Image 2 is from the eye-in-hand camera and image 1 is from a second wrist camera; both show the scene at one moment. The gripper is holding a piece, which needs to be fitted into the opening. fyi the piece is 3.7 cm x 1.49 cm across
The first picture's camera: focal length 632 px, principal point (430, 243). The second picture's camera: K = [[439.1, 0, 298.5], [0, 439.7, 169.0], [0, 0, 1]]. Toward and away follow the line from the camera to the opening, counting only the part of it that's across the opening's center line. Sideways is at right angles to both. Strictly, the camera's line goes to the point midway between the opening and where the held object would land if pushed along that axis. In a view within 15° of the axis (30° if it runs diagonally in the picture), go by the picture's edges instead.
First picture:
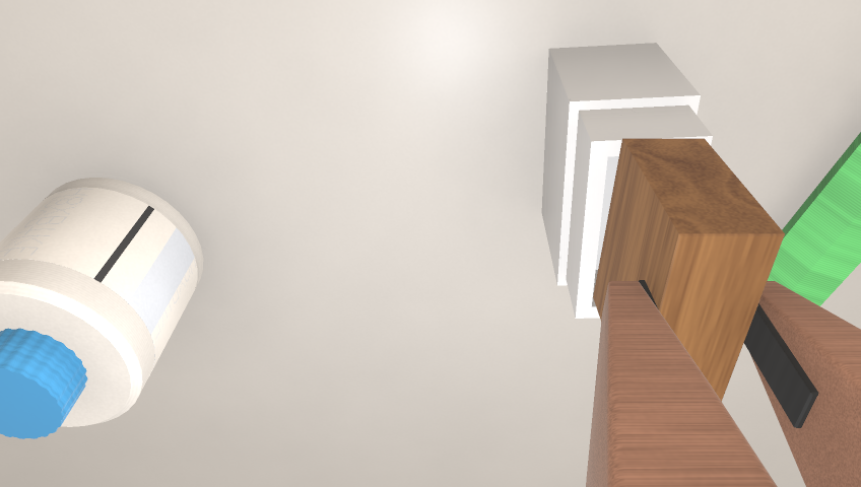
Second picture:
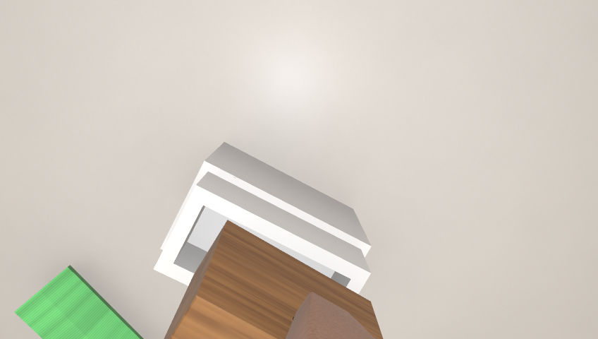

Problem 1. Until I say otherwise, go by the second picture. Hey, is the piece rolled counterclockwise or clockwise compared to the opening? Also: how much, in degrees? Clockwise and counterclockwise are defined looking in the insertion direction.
4° clockwise

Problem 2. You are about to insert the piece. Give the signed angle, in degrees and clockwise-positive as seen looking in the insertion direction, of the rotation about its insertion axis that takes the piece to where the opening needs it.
-4°

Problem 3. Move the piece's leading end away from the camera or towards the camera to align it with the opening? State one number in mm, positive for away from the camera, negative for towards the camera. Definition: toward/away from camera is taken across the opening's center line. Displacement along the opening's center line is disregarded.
-2.0

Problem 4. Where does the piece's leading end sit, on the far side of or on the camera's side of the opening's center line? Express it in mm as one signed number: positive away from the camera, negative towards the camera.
+2.0

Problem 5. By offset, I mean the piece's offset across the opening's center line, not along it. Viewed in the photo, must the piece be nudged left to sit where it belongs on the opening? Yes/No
Yes

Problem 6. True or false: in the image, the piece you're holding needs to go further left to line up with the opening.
True

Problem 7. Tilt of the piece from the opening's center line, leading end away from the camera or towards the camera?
Towards

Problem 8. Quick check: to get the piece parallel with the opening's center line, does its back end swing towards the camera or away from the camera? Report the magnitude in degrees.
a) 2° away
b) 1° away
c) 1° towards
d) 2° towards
d
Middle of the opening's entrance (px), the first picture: (637, 236)
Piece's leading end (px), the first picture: (643, 223)
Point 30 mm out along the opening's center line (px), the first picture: (679, 337)
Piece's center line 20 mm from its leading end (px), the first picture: (676, 285)
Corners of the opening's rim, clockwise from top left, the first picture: (607, 156), (690, 153), (661, 304), (591, 306)
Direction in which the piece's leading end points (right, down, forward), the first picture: [0.00, -0.56, 0.83]
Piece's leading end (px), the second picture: (283, 287)
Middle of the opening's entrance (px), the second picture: (262, 271)
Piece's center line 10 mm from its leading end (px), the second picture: (282, 312)
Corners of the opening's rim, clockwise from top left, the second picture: (203, 205), (351, 279), (318, 333), (173, 263)
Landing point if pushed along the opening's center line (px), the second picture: (283, 281)
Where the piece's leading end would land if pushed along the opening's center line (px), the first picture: (639, 215)

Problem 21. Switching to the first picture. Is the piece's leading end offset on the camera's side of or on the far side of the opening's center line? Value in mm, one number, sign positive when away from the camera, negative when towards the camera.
-4.8

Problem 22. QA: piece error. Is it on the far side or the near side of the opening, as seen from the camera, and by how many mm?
Near side, 4.8 mm
